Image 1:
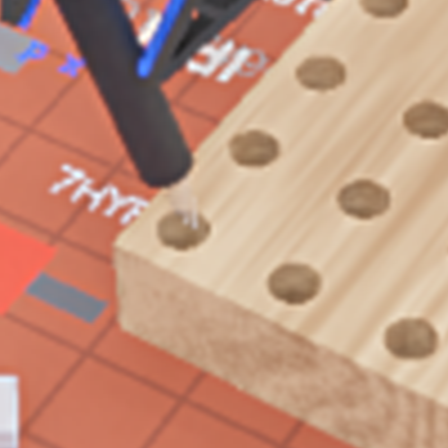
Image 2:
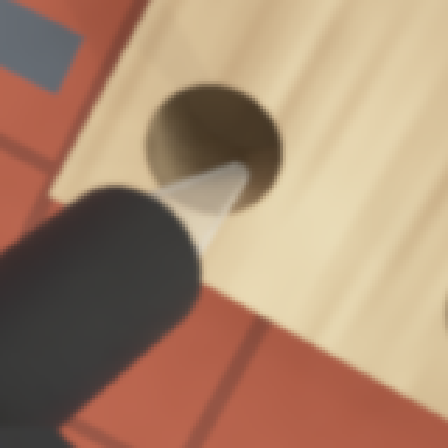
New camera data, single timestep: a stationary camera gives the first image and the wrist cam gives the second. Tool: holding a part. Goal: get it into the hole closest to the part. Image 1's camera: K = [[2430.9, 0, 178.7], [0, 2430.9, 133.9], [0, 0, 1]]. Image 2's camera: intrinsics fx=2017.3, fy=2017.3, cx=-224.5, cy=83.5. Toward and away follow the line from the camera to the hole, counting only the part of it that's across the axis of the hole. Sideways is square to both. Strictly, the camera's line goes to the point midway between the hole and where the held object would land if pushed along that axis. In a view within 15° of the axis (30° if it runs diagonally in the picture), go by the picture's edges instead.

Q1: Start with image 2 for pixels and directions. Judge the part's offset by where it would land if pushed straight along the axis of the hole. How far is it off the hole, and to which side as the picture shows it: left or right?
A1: 3.2 mm to the right

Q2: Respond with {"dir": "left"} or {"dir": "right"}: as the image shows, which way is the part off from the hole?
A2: {"dir": "right"}

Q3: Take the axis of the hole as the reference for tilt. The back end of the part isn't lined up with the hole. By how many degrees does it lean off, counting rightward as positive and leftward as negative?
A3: -12°

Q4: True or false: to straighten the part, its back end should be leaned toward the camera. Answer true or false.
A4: true
